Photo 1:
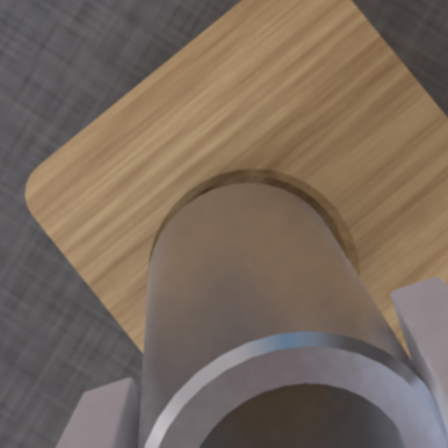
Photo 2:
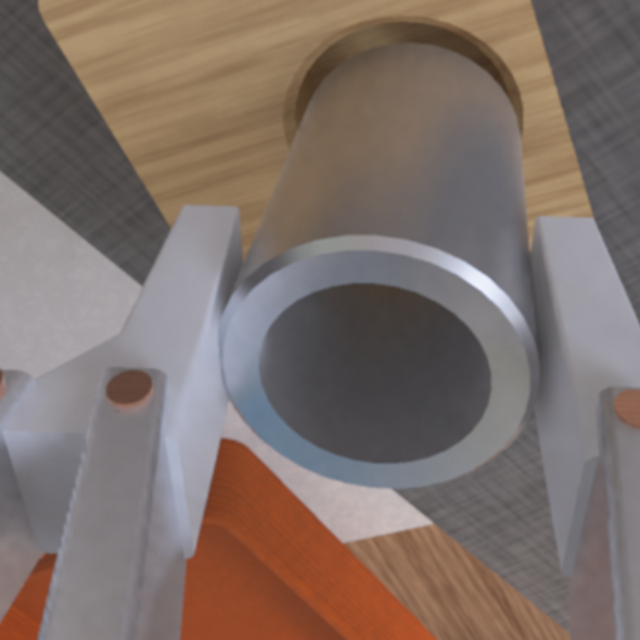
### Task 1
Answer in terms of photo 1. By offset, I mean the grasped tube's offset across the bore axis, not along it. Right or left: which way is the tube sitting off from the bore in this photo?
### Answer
left

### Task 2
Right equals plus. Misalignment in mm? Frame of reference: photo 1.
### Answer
-1.7 mm

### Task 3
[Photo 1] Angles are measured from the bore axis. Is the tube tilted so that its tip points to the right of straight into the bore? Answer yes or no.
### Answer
no

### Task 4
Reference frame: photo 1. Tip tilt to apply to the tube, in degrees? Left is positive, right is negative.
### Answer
-6°

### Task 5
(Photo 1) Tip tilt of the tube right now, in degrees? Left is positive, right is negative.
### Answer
+6°

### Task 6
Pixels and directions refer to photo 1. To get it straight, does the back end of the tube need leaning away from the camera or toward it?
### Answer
Toward the camera

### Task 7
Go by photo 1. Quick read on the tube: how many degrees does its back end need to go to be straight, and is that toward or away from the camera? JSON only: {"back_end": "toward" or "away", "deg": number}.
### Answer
{"back_end": "toward", "deg": 4}

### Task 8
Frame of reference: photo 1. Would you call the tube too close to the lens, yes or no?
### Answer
Yes
